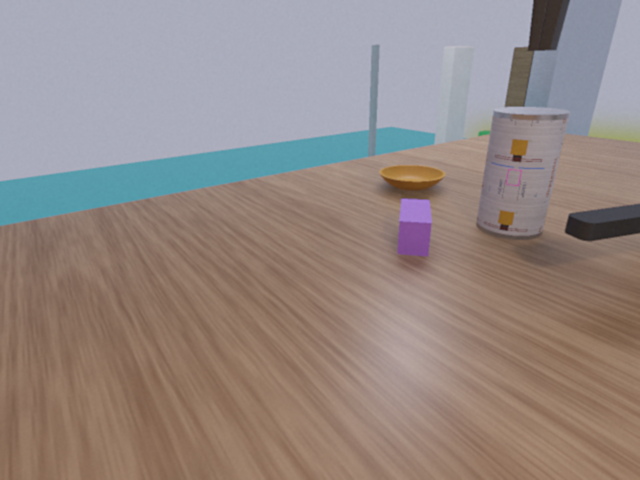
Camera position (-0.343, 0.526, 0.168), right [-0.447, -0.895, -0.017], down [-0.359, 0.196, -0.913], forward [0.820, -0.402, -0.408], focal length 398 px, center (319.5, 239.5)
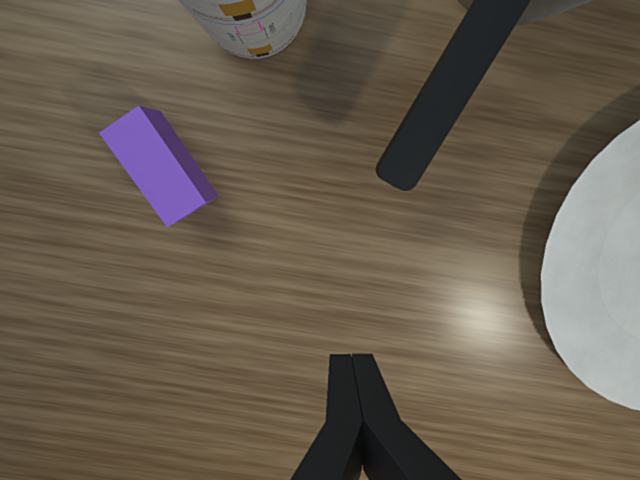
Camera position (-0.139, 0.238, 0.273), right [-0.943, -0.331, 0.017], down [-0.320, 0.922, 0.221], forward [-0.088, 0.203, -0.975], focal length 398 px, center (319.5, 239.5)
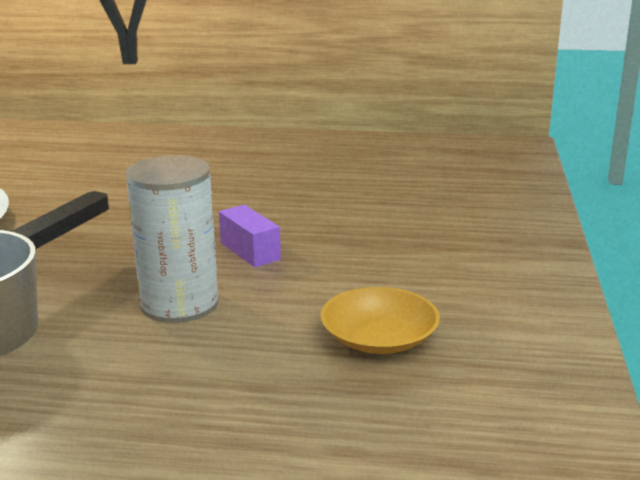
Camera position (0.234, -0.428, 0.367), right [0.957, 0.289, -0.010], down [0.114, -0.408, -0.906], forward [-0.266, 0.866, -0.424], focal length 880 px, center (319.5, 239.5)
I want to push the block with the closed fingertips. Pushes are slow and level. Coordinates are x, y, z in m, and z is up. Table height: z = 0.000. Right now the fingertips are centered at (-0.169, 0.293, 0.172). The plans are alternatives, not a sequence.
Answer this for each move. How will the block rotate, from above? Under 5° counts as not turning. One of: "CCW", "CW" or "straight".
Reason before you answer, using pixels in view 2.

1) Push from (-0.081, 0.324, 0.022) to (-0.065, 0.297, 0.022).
Center of mass: (163, 167)
Path: (185, 247) to (171, 200)
The line of the push goes through the center of mass.
That leaves almost no lever to turn it.
Answer: straight

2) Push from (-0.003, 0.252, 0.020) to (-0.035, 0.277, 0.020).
Center of mass: (163, 167)
Path: (91, 95) to (133, 153)
Looking along the push, its line passes 0.010 m right of the center of mass.
Pushing on the right turns it counterclockwise.
Answer: CCW

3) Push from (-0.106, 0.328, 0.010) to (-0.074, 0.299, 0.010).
Center of mass: (163, 167)
Path: (224, 260) to (190, 205)
Looking along the push, its line passes 0.001 m left of the center of mass.
That leaves almost no lever to turn it.
Answer: straight

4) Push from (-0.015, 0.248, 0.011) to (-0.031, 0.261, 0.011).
Center of mass: (163, 167)
Path: (119, 98) to (139, 127)
The line of the push goes through the center of mass.
That leaves almost no lever to turn it.
Answer: straight

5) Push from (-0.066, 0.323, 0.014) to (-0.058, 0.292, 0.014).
Center of mass: (163, 167)
Path: (166, 237) to (166, 188)
The line of the push goes through the center of mass.
The fingertip meets that side 54° from head-on, so it slides along it, and the force ends up right of the center of mass.
That turns it counterclockwise.
Answer: CCW
